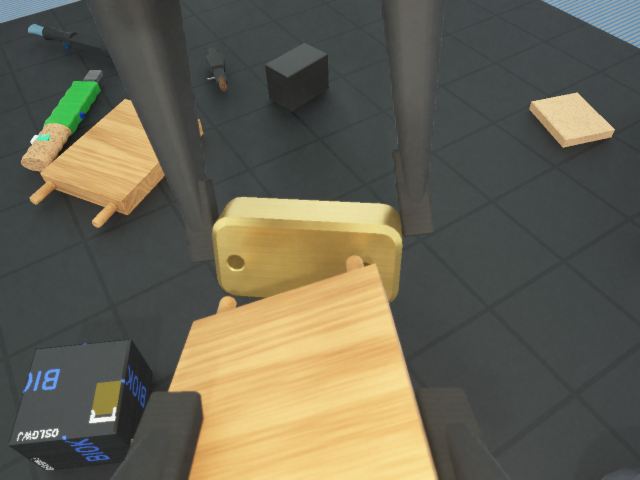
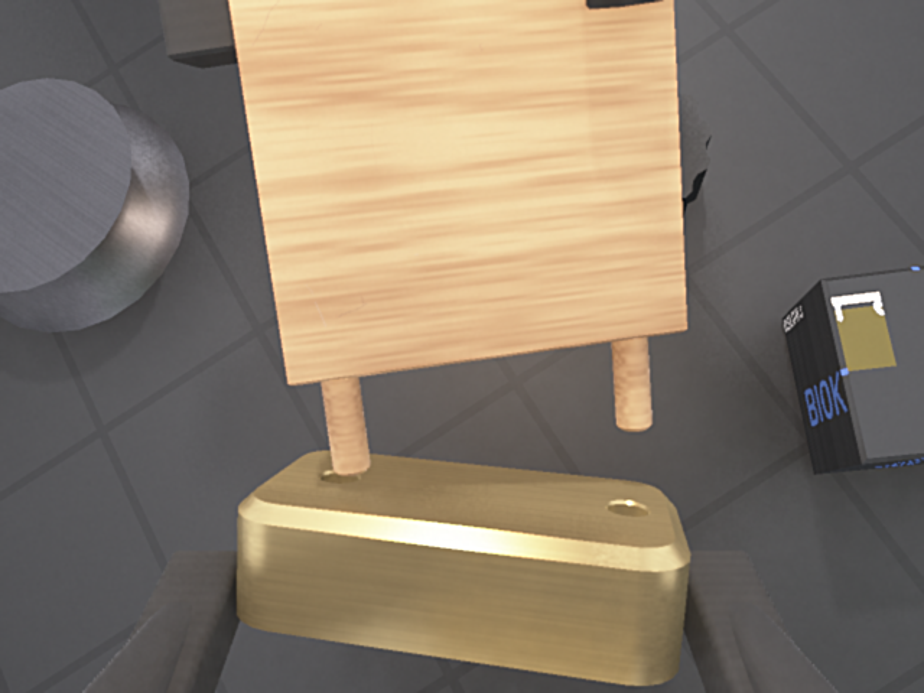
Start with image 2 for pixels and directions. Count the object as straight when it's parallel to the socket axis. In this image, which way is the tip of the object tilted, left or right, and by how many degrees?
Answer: Right, 9 degrees

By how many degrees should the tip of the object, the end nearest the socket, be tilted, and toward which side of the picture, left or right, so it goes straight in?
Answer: 9° to the left

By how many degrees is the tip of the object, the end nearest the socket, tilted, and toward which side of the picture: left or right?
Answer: 9° to the right

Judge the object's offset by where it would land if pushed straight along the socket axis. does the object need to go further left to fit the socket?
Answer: yes

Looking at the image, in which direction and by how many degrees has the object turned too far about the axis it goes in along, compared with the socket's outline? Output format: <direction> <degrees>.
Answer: counterclockwise 19

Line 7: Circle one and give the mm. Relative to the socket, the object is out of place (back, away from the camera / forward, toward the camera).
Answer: Back, away from the camera, 1.8 mm

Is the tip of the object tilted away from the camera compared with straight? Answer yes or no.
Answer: yes

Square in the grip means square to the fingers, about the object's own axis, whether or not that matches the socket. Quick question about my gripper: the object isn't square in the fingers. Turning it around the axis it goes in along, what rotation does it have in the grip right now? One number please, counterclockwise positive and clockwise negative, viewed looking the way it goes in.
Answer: 19°
